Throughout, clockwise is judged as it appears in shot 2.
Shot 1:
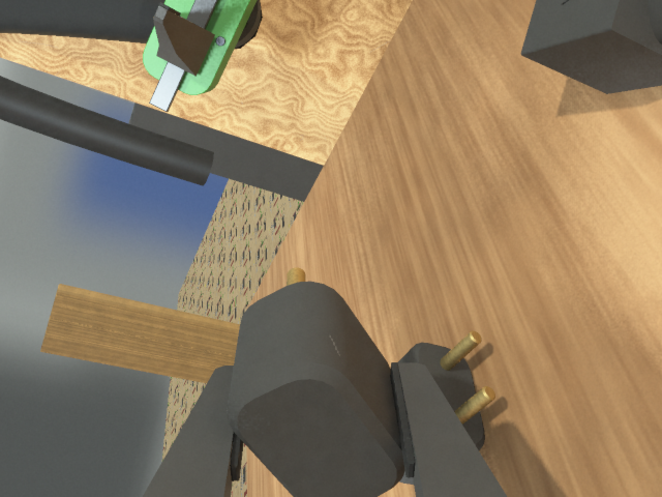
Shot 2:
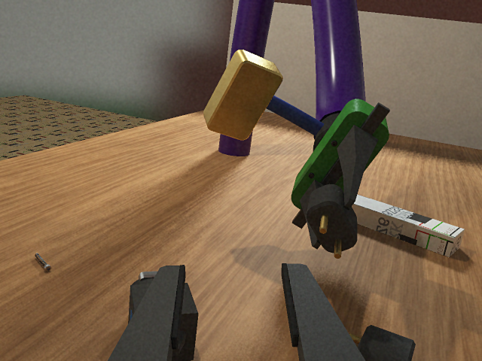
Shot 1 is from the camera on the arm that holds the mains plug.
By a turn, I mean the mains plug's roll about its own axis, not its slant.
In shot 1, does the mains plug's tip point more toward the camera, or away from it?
away
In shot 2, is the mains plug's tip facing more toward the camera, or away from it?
toward
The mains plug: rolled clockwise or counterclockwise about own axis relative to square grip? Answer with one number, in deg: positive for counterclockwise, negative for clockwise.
-30
